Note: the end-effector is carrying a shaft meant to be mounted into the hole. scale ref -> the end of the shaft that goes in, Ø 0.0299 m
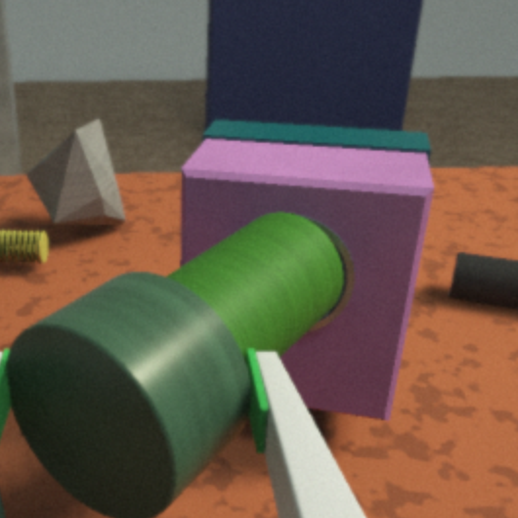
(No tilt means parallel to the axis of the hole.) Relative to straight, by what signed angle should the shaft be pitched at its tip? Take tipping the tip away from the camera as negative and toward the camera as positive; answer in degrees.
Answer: -5°

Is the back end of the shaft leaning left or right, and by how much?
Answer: Left, 21°

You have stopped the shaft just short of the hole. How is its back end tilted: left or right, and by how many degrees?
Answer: Left, 21°

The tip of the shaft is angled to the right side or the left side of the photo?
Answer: It is angled to the right side.

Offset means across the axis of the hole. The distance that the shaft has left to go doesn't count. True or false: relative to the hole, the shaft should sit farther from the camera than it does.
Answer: True

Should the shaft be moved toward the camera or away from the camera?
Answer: away from the camera
